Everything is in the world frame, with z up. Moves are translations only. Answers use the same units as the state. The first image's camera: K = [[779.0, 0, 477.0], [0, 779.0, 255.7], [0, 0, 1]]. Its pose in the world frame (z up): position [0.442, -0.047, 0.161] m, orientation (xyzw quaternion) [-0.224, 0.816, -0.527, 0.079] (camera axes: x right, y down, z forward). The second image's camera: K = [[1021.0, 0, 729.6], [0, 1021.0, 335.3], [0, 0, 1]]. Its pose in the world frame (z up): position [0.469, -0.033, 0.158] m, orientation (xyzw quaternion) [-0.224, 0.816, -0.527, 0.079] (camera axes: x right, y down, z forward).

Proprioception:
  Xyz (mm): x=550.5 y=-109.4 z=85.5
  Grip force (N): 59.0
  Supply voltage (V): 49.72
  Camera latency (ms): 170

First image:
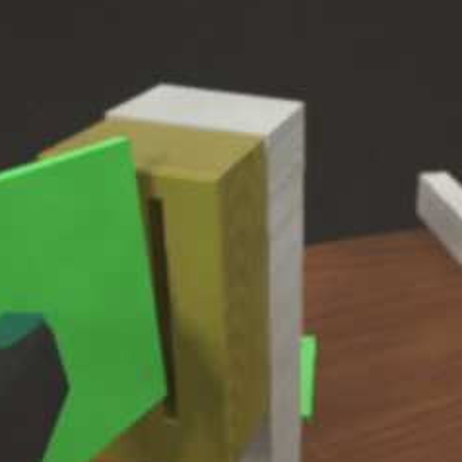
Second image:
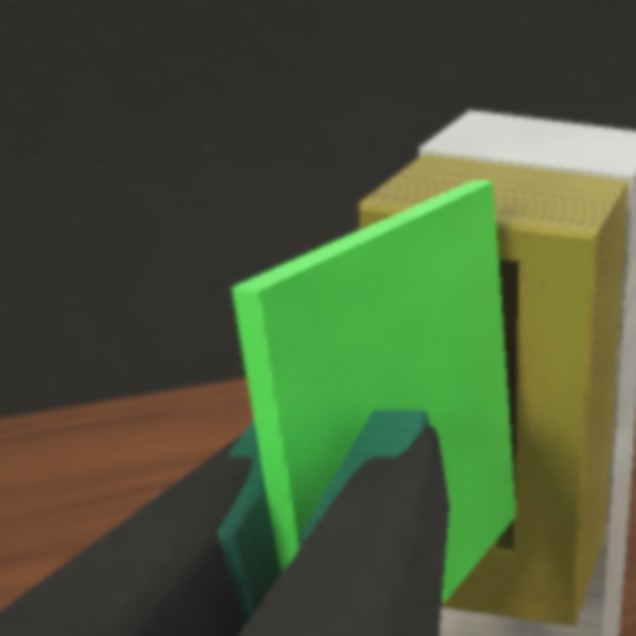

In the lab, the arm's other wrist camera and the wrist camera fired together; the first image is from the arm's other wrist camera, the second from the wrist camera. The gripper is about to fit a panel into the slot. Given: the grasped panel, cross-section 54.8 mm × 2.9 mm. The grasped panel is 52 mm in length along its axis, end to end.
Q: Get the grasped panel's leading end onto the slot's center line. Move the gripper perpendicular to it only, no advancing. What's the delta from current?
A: x=0.3 y=0.1 z=-14.5

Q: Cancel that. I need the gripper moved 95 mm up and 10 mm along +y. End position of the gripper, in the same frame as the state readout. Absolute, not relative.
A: x=550.5 y=-99.4 z=180.5
